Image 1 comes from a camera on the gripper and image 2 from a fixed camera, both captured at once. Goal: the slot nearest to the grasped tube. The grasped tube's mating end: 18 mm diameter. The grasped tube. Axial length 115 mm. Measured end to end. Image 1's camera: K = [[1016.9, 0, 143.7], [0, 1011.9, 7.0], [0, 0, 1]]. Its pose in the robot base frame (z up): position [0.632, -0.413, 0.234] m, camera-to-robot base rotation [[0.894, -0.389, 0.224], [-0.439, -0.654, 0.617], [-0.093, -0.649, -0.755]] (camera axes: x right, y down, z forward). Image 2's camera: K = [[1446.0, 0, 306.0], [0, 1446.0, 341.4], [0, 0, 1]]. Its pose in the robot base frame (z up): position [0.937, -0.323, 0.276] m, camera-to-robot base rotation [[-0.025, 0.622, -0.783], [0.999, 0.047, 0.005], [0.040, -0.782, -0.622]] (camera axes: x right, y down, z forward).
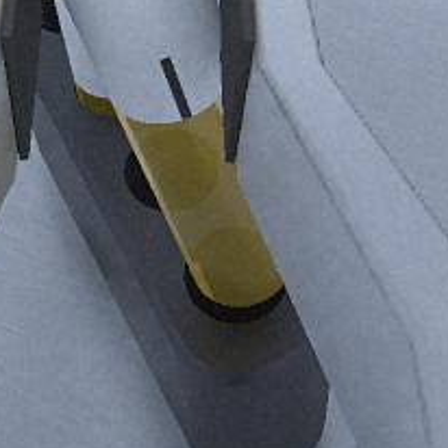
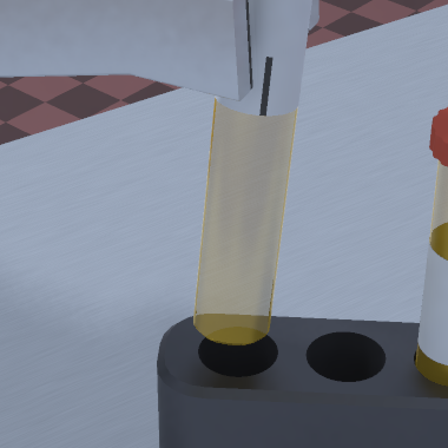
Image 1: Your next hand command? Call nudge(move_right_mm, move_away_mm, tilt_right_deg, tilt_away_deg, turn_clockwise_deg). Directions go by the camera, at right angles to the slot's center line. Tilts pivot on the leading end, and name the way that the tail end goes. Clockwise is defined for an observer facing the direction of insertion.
nudge(-1.3, 1.3, 9, -1, 0)
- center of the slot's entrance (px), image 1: [235, 274]
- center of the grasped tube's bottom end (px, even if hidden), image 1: [242, 261]
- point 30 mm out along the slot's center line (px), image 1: [231, 190]
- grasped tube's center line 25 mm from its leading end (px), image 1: [214, 188]
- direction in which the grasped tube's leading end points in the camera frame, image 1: [0.25, 0.64, 0.73]
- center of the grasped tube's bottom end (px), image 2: [231, 327]
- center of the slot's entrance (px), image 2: [238, 351]
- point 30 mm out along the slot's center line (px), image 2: [239, 247]
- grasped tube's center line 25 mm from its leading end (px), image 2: [241, 232]
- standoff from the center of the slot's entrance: 7.7 mm
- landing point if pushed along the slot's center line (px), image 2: [230, 352]
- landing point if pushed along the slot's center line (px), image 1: [243, 280]
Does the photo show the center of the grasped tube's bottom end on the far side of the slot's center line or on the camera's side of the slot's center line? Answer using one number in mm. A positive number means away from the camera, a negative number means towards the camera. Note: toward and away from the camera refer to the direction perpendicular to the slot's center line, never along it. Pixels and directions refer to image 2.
-0.5
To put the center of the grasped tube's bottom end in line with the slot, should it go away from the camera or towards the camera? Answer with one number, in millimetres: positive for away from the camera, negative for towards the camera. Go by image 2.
+0.5
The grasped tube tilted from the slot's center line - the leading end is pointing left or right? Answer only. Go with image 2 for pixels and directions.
left
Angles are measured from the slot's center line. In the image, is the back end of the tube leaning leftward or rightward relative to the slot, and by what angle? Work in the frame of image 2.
Rightward, 5°
